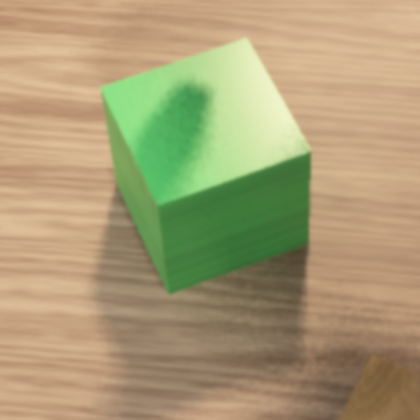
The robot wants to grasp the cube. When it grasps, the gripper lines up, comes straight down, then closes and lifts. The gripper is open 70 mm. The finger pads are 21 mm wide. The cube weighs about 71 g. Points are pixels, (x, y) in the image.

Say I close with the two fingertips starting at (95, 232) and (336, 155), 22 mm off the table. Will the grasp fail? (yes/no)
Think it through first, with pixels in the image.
Way in: clear.
The fingers overlap it by 21 mm from their tips.
Width at the pads: 42 mm
Once gripped, the pads press on it head-on.
Weight: about 71 g
Center of mass: (207, 167), 10 mm horizontally from the middle of where it's gripped
The pads can hold that.
Answer: no
